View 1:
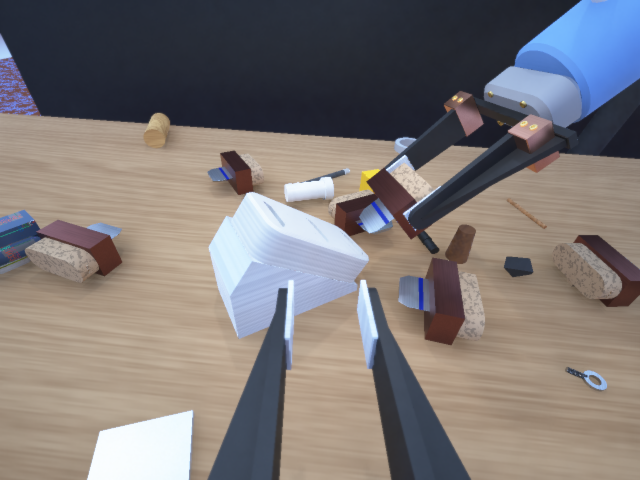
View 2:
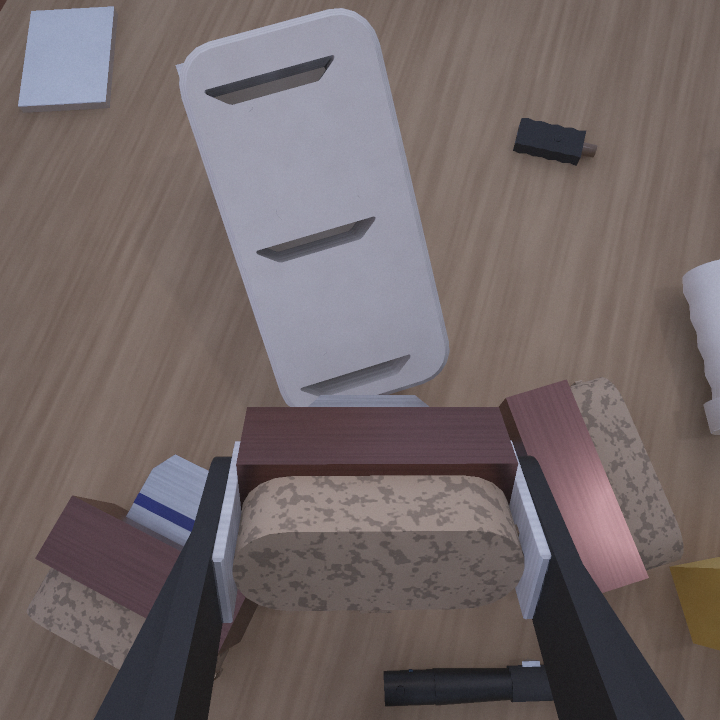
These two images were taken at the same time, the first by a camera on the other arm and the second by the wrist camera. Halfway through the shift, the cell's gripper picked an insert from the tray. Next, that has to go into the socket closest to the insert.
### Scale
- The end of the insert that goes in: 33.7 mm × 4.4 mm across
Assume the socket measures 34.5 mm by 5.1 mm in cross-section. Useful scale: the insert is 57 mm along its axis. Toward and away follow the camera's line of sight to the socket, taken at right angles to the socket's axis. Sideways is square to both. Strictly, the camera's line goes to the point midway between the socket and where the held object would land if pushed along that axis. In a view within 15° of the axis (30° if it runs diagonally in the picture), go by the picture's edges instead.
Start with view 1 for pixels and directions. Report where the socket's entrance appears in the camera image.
[352, 243]
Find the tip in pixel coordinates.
[364, 225]
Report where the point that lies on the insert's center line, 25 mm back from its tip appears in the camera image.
[389, 207]
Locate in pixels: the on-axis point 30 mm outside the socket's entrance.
[373, 214]
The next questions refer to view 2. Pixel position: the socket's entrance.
[357, 378]
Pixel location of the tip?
[367, 400]
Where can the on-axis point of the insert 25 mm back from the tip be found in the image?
[372, 463]
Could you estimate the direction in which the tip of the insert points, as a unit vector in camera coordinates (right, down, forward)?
[-0.03, -0.55, 0.83]
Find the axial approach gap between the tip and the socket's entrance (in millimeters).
18.1
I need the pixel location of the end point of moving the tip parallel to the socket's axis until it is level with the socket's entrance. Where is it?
[357, 378]
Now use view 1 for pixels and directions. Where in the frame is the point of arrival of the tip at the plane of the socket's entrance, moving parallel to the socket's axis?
[352, 243]
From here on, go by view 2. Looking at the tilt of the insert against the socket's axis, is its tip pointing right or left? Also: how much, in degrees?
13° right
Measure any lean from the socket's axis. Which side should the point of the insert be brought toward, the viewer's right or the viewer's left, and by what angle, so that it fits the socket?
The viewer's left, 13°
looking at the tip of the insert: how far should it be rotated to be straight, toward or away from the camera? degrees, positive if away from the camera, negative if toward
+12°
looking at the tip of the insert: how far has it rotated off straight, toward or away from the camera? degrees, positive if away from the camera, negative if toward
-12°
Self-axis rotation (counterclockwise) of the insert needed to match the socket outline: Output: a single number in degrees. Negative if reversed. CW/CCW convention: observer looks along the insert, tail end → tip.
+15
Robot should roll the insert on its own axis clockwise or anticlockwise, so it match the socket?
anticlockwise
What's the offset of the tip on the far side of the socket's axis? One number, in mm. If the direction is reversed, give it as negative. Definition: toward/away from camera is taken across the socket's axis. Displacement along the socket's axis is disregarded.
0.0
